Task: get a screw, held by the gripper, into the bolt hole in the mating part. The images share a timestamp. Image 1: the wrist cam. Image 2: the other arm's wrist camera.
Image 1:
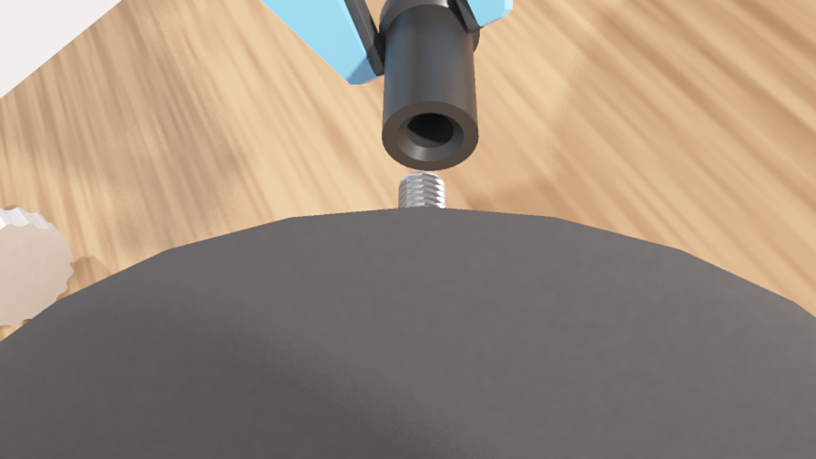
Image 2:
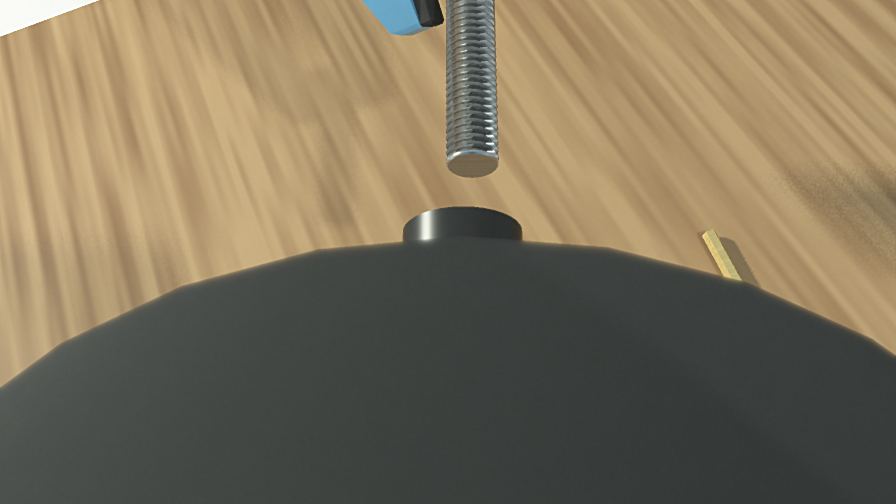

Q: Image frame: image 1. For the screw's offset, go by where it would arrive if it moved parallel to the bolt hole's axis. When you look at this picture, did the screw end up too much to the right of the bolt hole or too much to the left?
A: left

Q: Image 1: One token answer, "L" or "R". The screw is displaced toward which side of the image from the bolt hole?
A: L

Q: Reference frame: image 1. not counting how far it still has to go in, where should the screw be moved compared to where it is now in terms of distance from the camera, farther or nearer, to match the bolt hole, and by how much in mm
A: nearer, 0.6 mm

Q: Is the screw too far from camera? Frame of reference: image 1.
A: Yes
